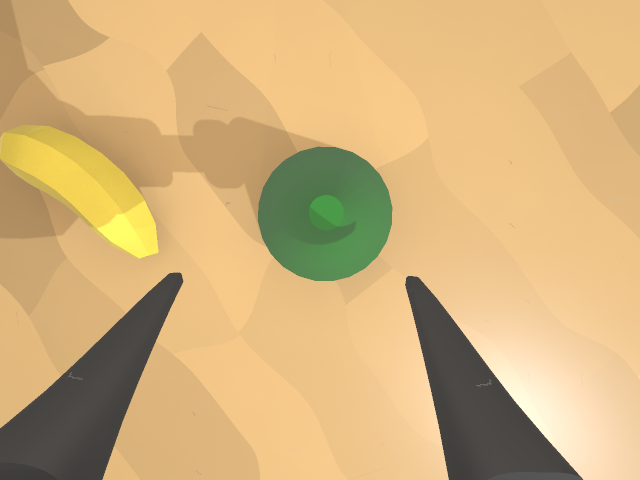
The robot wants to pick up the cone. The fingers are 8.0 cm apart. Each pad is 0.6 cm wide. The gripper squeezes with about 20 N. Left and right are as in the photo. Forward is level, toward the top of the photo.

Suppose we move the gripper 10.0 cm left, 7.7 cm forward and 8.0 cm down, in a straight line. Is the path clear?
No
